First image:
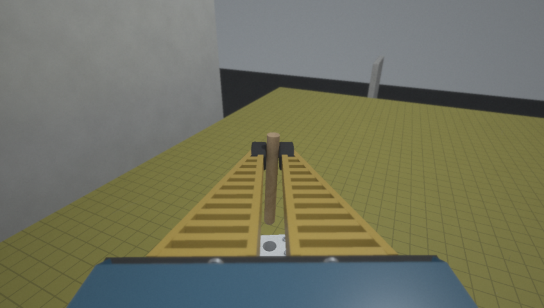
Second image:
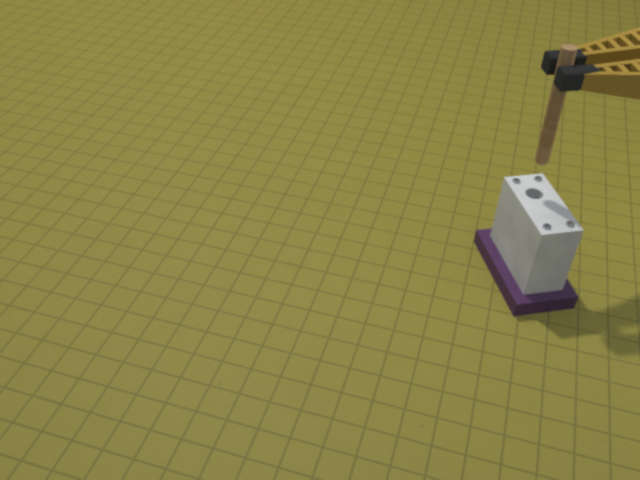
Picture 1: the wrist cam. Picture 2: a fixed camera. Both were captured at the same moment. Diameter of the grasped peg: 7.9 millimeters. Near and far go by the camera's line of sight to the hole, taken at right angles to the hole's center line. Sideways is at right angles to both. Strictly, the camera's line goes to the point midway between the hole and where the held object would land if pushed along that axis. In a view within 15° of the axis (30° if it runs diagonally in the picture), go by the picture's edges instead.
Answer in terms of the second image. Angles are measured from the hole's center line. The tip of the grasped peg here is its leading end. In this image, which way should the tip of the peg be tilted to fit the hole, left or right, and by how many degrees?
Left, 2 degrees
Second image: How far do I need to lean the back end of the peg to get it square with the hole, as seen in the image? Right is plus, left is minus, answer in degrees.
2°
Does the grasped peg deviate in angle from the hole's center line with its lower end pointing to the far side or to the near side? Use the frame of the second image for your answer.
near side
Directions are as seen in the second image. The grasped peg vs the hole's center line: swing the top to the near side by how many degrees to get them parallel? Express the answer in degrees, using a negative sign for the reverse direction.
2
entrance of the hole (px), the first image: x=269, y=245
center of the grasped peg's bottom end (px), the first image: x=269, y=223
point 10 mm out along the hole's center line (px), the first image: x=269, y=235
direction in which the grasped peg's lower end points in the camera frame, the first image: [-0.05, 0.90, 0.44]
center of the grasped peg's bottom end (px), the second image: x=540, y=164
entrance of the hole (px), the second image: x=534, y=193
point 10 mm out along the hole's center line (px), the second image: x=538, y=179
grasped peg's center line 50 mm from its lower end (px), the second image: x=560, y=82
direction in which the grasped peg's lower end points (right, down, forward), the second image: [0.00, 0.77, 0.63]
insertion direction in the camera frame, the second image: [-0.02, 0.75, 0.66]
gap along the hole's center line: 21 mm
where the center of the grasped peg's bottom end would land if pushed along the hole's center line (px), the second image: x=532, y=193
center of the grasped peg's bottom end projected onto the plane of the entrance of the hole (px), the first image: x=269, y=244
